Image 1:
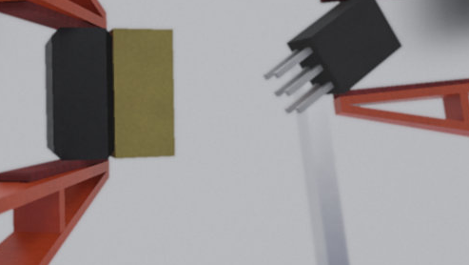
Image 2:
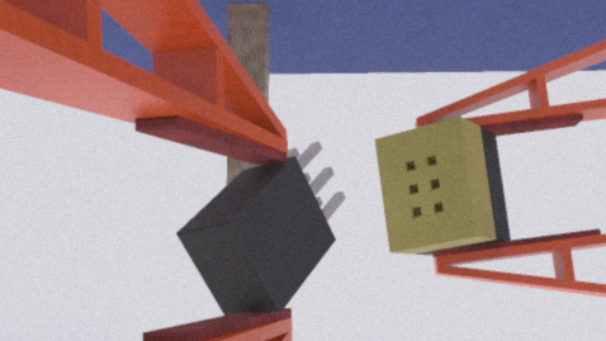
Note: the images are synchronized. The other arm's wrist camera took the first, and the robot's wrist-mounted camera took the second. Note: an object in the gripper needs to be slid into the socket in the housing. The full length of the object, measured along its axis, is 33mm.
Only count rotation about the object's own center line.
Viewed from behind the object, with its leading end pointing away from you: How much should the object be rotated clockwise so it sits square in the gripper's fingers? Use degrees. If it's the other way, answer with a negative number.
9

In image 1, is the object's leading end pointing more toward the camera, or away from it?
toward

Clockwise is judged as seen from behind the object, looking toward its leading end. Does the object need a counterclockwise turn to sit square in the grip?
no
